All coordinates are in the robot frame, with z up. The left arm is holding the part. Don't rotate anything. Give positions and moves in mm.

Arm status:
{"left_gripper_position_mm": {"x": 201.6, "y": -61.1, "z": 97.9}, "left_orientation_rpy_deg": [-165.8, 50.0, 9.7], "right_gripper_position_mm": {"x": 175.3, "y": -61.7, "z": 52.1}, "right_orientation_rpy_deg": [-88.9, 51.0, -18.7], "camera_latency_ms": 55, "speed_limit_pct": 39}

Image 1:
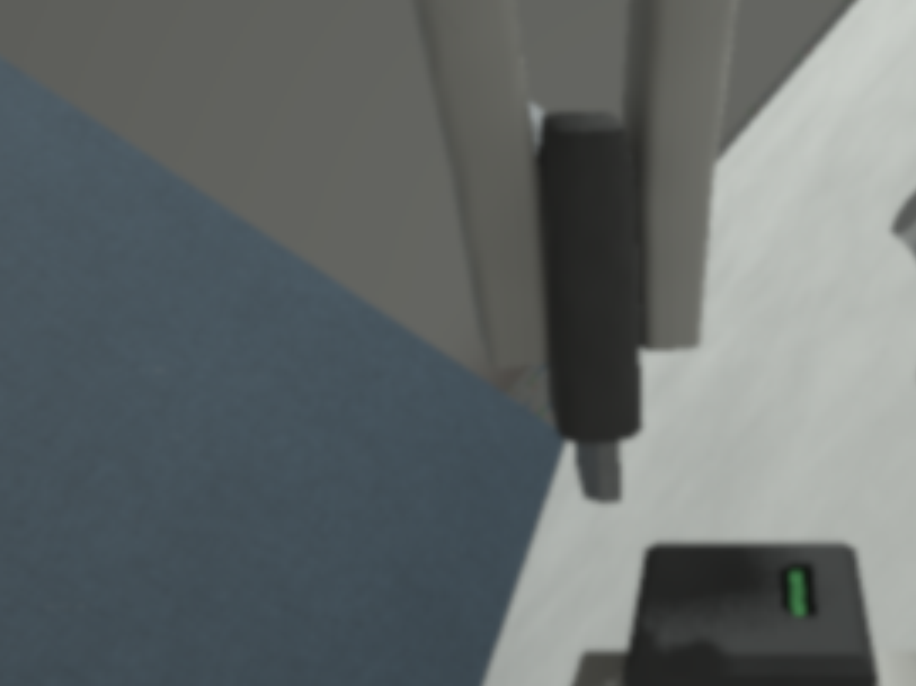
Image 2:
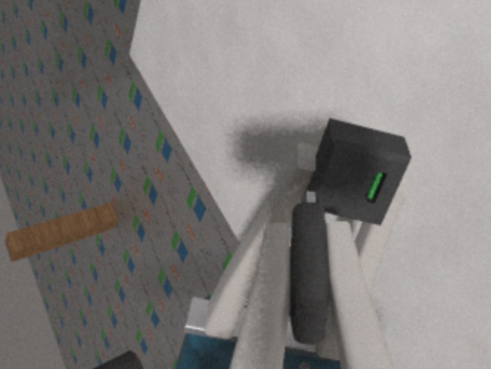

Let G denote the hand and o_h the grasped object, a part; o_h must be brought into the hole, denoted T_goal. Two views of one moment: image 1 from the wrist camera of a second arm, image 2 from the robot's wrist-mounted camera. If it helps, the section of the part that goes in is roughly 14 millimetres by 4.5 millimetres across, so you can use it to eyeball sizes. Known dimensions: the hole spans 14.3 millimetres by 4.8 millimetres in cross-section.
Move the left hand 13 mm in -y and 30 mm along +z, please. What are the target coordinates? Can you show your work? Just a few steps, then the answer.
Now at {"x": 201.6, "y": -61.1, "z": 97.9}
Move by {"x": 0.0, "y": -13.0, "z": 30.0}
x: 201.6 + 0.0 = 201.6
y: -61.1 - 13.0 = -74.1
z: 97.9 + 30.0 = 127.9
So: {"x": 201.6, "y": -74.1, "z": 127.9}
